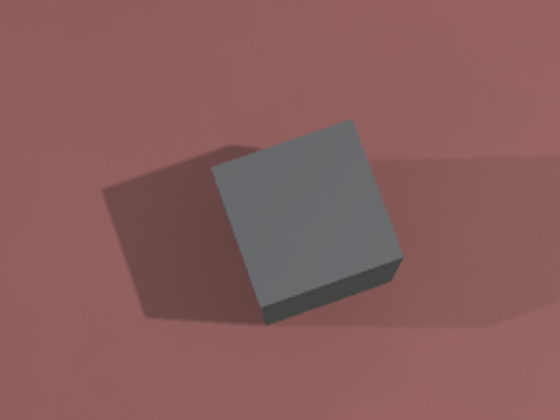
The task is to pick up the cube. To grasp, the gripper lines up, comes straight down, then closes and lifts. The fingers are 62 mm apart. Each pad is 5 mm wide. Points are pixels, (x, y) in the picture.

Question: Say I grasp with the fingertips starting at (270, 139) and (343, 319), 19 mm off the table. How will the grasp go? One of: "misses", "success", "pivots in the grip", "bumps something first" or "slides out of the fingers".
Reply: success
